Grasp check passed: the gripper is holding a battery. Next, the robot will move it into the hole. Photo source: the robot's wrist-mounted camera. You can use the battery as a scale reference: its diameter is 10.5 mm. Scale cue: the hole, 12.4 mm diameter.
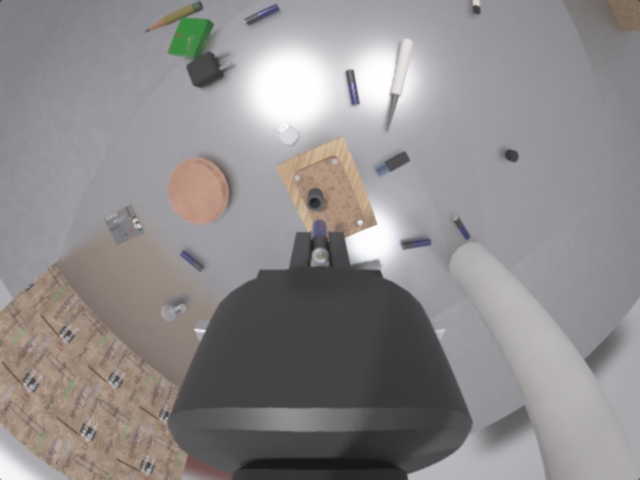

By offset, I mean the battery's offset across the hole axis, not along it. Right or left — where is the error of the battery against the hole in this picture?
Right
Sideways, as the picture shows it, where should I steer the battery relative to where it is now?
Further left
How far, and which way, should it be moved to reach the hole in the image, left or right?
4.6 mm left
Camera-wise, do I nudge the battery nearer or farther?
farther
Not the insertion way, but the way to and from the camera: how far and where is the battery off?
8.7 mm too close to the camera
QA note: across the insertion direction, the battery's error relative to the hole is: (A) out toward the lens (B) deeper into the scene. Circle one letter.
A
